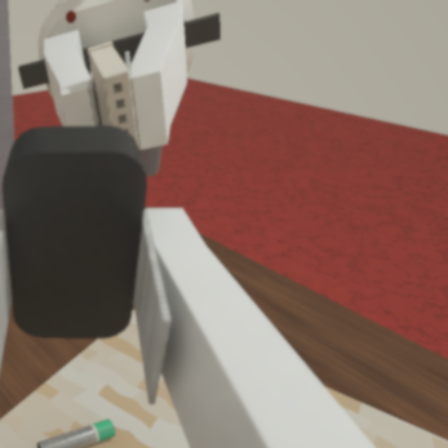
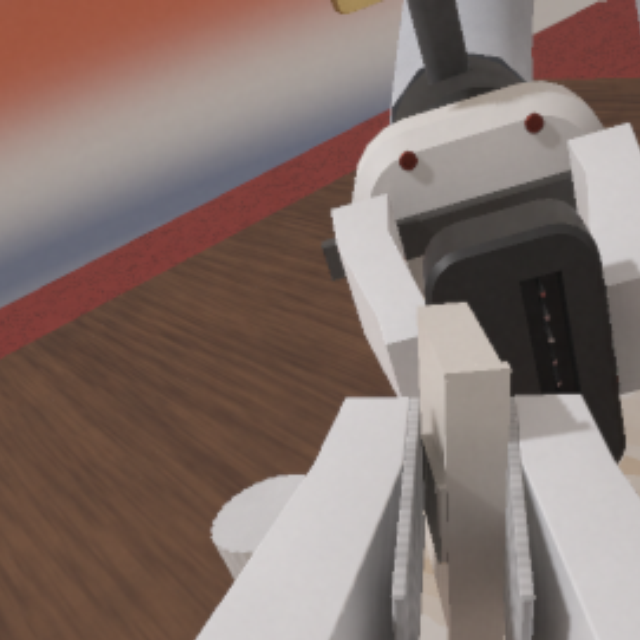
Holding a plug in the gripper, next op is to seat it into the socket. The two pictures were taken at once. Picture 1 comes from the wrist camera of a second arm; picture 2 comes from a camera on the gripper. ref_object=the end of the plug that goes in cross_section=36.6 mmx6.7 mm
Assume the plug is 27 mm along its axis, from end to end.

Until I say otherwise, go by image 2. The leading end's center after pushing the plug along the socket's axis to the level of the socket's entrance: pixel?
[437, 347]

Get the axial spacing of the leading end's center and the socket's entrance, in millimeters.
29.7

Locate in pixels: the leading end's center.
[444, 429]

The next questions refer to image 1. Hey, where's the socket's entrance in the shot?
[54, 227]

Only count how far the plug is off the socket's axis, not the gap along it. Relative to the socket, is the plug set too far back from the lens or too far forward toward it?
Too far forward toward the lens, 9.2 mm.

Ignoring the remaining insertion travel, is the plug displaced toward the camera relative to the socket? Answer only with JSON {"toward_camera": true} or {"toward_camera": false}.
{"toward_camera": true}

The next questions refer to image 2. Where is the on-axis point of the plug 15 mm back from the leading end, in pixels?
[460, 477]

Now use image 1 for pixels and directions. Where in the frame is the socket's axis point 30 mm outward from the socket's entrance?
[58, 177]

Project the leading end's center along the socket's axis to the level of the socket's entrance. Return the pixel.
[135, 186]

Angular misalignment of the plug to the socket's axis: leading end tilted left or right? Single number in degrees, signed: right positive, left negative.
7

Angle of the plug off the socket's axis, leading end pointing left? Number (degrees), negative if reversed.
-7

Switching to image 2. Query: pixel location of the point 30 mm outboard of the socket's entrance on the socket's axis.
[587, 463]

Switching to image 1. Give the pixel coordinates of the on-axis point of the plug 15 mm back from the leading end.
[116, 121]

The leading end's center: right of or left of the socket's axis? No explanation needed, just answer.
right

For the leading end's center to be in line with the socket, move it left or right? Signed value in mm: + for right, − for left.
-20.1

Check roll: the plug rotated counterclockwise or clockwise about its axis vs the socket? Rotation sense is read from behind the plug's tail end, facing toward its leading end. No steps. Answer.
clockwise

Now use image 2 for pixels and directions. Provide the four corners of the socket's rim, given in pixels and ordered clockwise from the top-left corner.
[519, 281], [561, 270], [592, 460], [555, 469]

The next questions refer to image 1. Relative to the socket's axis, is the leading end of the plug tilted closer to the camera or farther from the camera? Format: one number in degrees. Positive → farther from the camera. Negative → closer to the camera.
3

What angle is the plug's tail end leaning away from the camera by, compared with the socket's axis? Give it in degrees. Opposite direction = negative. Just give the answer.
-3

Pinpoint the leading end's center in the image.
[125, 140]

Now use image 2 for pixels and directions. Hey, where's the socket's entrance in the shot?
[558, 376]

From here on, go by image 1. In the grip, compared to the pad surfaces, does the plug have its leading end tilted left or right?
right

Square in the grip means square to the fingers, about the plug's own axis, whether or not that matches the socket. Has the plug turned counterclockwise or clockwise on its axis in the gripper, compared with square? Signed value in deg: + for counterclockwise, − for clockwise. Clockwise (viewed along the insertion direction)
0
